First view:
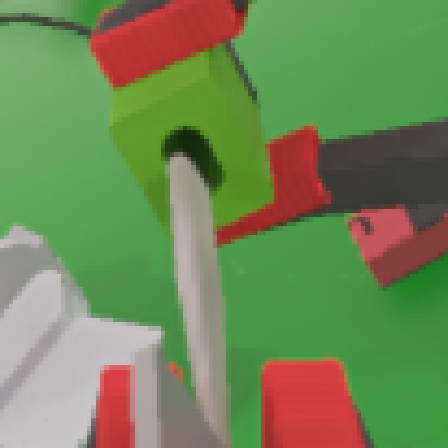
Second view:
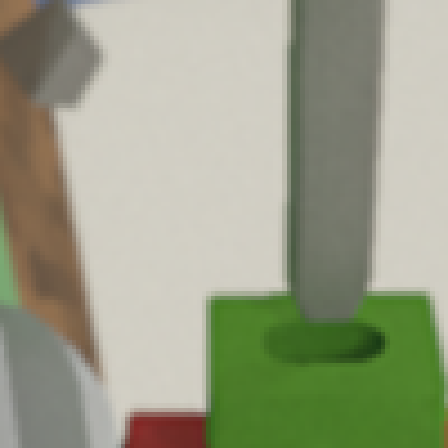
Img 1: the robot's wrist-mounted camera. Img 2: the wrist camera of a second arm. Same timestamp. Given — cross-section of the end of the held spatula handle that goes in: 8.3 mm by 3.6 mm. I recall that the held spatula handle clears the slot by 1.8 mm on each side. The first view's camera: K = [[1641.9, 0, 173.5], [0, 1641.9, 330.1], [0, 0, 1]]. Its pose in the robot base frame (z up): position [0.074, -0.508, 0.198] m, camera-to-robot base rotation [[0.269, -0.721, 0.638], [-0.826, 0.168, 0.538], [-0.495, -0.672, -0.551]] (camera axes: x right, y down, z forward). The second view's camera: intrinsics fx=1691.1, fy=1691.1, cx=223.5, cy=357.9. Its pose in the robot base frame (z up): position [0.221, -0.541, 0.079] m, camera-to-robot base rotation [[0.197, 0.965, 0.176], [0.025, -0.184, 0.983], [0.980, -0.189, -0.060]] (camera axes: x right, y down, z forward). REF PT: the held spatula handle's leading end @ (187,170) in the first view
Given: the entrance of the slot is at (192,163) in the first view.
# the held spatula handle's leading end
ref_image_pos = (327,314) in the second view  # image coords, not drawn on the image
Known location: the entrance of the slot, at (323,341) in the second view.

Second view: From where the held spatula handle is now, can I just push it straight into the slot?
No. Roll the held spatula handle 3 degrees clockwise, as seen from its back end. Then guide it straight in.
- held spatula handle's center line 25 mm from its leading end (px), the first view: (194,236)
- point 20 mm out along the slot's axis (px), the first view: (196,216)
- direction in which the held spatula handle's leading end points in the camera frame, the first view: [-0.03, -0.45, 0.89]
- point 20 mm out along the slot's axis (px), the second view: (328,155)
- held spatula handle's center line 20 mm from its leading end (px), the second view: (334,126)
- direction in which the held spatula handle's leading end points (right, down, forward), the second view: [0.01, 0.81, 0.59]
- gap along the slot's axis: 0.0026 m
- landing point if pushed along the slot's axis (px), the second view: (327,337)
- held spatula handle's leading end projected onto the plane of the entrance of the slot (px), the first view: (186,163)
